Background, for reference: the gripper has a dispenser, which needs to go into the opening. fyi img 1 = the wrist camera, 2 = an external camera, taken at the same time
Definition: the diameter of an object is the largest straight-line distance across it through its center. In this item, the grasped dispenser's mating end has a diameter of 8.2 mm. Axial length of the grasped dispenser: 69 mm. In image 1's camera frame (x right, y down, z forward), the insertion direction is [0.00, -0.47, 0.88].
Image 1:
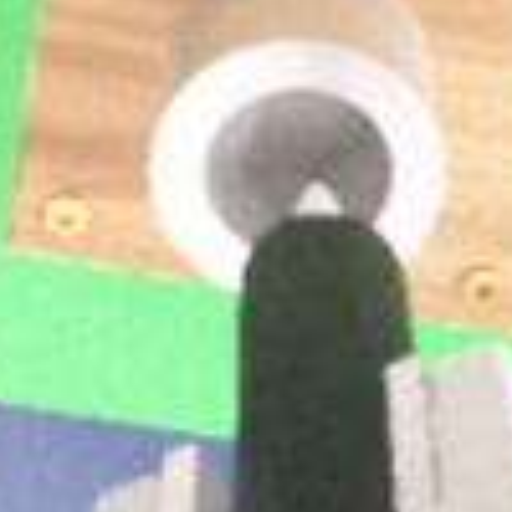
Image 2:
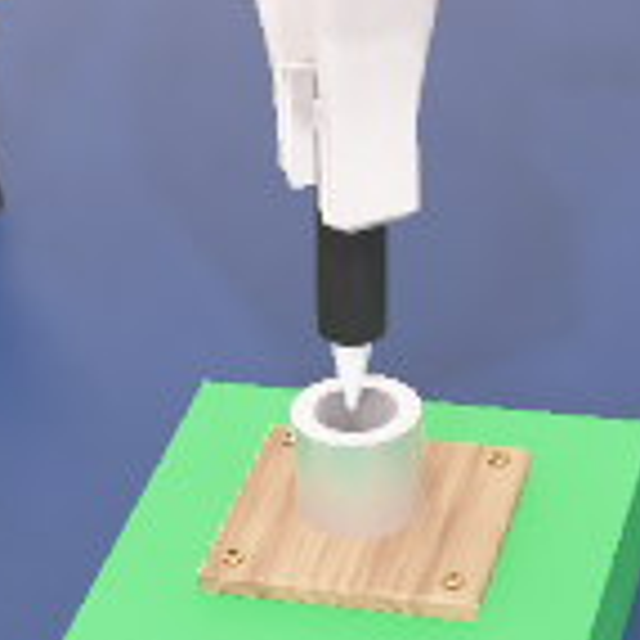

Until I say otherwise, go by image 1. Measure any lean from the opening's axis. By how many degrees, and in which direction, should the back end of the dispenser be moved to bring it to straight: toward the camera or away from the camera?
3°, away from the camera

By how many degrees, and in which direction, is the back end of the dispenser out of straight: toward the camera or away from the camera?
3°, toward the camera

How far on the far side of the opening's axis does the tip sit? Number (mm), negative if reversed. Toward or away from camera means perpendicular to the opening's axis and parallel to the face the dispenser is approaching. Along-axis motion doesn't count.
+0.6
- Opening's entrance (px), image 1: (297, 175)
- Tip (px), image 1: (316, 192)
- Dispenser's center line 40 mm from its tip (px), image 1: (332, 461)
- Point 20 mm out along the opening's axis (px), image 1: (299, 301)
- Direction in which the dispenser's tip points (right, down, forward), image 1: [-0.01, -0.43, 0.90]
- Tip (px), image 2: (351, 405)
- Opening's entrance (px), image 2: (355, 409)
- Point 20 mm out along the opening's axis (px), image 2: (350, 314)
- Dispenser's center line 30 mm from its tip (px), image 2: (351, 261)
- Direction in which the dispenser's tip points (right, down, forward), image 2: [0.04, 0.81, 0.58]
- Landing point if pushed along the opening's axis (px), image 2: (352, 413)
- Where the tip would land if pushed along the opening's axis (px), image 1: (316, 181)
